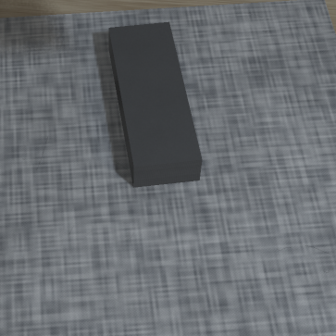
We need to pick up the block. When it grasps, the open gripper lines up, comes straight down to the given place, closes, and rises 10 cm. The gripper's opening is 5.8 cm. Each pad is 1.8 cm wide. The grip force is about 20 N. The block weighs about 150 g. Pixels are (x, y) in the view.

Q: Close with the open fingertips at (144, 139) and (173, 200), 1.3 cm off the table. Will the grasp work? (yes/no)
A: no
